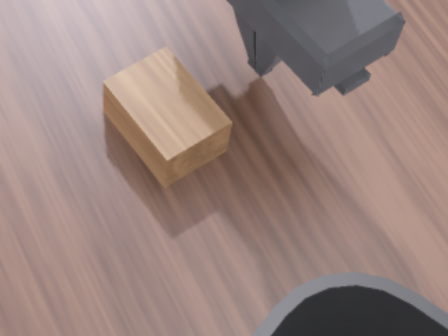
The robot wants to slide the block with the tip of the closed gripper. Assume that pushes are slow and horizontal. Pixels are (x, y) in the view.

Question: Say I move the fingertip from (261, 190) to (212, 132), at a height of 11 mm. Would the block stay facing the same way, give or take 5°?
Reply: No
